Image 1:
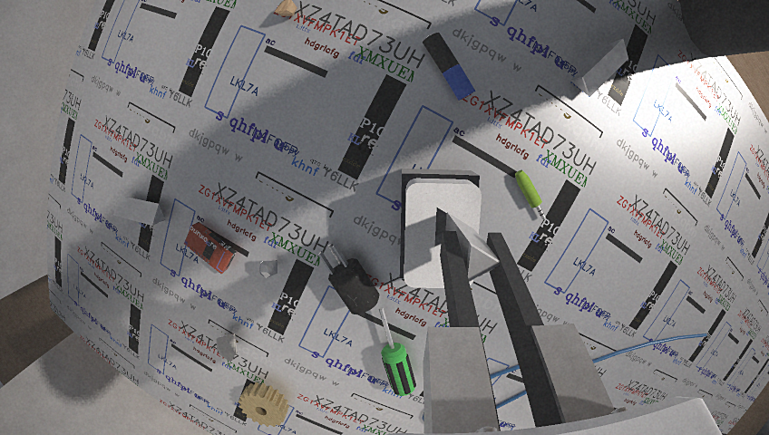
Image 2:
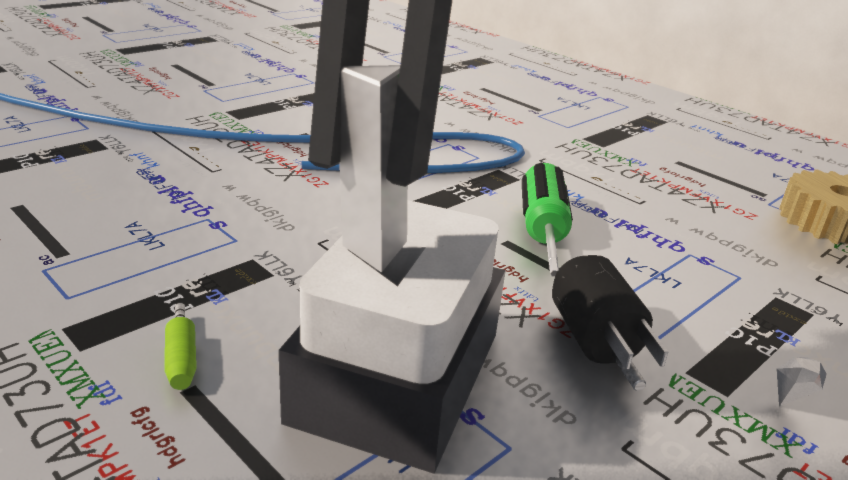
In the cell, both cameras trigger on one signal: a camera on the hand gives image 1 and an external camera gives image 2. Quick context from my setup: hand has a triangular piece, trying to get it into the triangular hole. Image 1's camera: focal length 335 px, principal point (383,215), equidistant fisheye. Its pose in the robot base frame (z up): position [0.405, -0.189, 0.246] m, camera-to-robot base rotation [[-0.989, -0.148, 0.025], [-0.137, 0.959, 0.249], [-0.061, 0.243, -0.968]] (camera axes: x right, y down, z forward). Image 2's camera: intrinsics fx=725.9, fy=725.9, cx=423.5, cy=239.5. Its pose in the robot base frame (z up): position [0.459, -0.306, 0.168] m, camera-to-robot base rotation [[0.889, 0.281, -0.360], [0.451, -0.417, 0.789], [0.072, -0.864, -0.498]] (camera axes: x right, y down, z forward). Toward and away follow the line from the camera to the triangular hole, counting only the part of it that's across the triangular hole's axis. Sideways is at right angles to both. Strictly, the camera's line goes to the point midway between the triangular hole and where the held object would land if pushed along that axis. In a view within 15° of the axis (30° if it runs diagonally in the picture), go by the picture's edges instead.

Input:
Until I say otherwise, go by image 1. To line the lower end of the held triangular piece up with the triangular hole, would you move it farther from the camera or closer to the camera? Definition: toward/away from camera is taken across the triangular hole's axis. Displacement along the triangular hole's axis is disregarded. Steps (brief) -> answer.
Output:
Image 1: tip at (455,228), triangular hole at (447,227)
Image 2: tip at (377,254), triangular hole at (390,260)
Let g be the gap along the axis, d the offset away from image 1's camera, and s the offset to the right in image 1
s ≈ 3.9 mm
In image 1 it looks 2.3 mm out along the axis: 0.3 g + 0.95 d - 0.03 s = 2.3
In image 2 it looks 1.5 mm out along the axis: 0.85 g + 0.52 d - 0.07 s = 1.5
Solving: g = 0.7 mm, d = 2.3 mm
Final answer: Closer
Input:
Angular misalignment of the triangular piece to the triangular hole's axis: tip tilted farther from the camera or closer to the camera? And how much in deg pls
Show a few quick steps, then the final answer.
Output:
If it were straight, the triangular piece would be seen about 18° from end-on
It's seen about 20° from end-on
Its back end leans 20 - 18 = 2° farther from the camera, so its tip points closer to the camera
Final answer: 2 degrees closer
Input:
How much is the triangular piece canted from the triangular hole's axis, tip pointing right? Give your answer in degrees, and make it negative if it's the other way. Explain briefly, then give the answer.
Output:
Tip at (455,228)
50 mm back along its center line: (475,258)
If it were straight, that would be at (470,258)
The difference has a component of 5.1 px right
At about 2.13 px/mm, that's 5.1 / 2.13 = 2.4 mm
Its back end leans asin(2.4 / 50) = 3° that way, so its tip points left
Final answer: -3
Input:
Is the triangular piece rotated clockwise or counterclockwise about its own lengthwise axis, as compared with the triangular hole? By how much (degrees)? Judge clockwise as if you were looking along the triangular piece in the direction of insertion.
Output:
1 degree clockwise
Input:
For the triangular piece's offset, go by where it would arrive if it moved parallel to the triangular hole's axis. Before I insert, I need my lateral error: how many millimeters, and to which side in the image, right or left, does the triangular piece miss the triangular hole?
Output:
3.9 mm, right
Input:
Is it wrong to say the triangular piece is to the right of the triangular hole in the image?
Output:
No
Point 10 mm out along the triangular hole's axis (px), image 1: (449,232)
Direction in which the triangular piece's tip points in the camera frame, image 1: [0.01, -0.25, 0.97]
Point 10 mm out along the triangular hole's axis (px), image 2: (392,232)
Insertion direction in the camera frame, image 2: [-0.07, 0.86, 0.50]
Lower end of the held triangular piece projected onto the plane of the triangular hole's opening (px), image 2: (377,256)
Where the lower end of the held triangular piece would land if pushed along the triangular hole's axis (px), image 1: (454,227)
